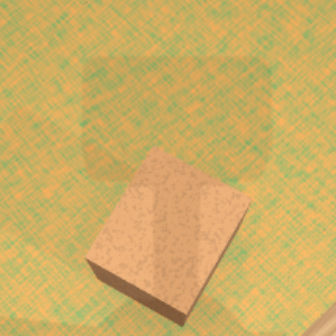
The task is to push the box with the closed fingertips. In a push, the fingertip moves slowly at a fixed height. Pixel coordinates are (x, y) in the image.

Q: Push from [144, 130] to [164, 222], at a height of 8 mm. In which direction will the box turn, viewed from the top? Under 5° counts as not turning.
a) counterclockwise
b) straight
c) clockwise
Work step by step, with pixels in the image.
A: In the image, it goes mostly down.
The center of mass is at [169, 242]. Projected to the push's height, it's at [168, 250].
The push's line passes through the center of mass.
Pushing down, through the center of mass, slides it with almost no turn.
Answer: b
